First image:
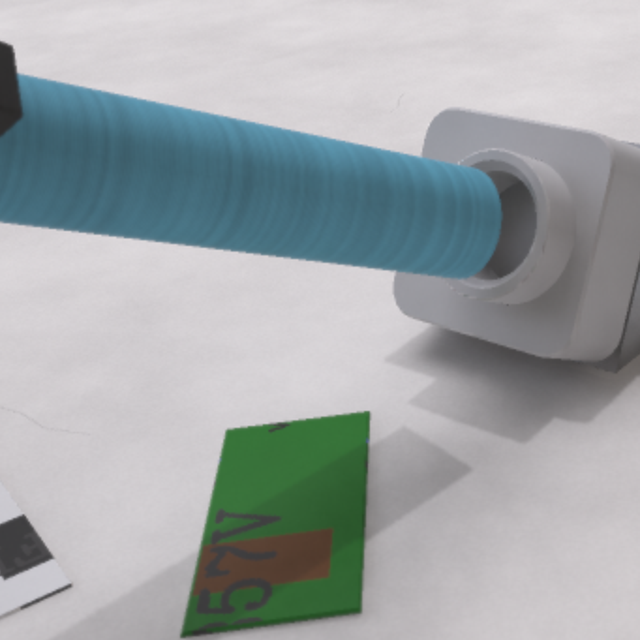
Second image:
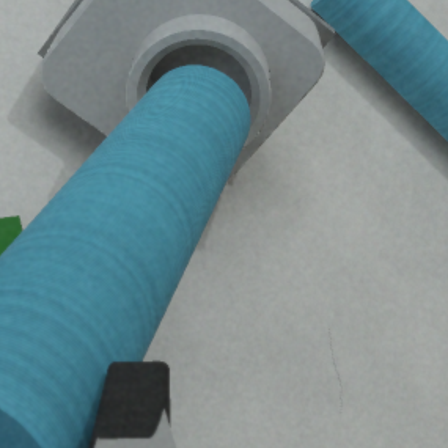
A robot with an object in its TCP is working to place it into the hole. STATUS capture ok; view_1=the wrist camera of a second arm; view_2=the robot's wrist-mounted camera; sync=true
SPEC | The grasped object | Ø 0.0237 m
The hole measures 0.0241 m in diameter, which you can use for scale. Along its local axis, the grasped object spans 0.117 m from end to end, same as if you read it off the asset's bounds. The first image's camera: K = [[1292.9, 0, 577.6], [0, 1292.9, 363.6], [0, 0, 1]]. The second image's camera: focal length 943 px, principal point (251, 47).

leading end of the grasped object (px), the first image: (463, 223)
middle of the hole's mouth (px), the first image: (486, 224)
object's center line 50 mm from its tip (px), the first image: (257, 189)
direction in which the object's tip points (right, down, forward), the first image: [0.69, 0.05, 0.72]
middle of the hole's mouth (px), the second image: (198, 97)
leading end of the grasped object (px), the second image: (197, 117)
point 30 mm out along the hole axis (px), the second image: (193, 154)
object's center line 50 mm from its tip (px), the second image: (135, 210)
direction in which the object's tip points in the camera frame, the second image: [0.15, -0.24, 0.96]
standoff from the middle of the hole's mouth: 9 mm
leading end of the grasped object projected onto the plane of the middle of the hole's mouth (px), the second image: (198, 102)
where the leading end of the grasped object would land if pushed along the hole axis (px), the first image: (487, 228)

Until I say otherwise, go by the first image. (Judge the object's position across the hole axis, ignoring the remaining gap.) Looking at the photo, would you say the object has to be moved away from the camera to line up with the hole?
Yes

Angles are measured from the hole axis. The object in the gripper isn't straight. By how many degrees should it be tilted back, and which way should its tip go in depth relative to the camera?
11°, tip away from the camera

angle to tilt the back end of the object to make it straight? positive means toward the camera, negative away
+11°

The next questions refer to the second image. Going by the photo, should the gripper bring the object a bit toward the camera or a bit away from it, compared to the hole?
A bit toward the camera, 1 mm.
